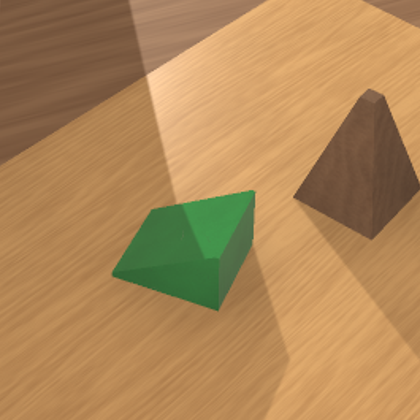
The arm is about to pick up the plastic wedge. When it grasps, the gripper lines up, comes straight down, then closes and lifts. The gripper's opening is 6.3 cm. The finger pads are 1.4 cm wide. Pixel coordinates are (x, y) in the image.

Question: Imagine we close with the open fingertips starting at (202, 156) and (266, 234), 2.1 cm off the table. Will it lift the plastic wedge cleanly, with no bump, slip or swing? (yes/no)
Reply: no
